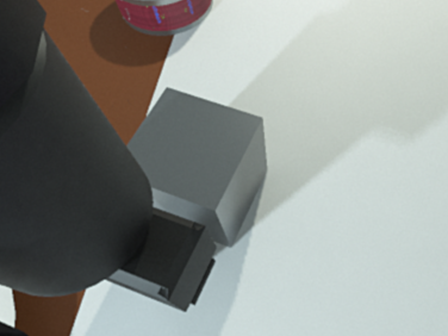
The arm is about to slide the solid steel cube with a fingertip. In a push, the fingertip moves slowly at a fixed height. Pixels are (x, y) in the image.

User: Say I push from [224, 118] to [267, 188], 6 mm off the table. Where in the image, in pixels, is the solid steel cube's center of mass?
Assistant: [200, 171]

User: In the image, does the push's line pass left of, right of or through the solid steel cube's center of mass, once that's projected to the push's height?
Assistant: Right of it

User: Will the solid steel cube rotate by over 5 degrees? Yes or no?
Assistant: Yes
